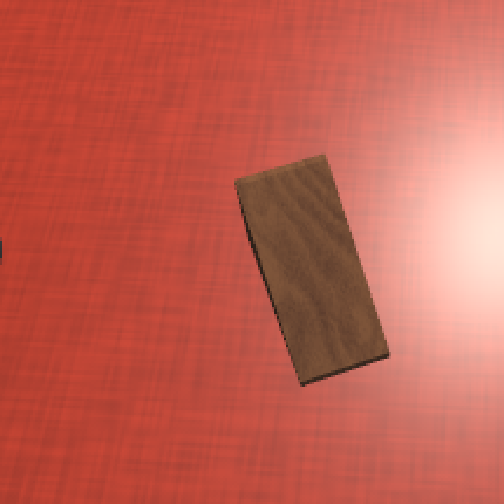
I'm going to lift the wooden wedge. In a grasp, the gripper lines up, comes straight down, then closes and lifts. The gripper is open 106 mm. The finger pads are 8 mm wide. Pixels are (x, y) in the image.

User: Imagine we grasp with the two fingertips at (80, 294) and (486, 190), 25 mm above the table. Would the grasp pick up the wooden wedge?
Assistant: No
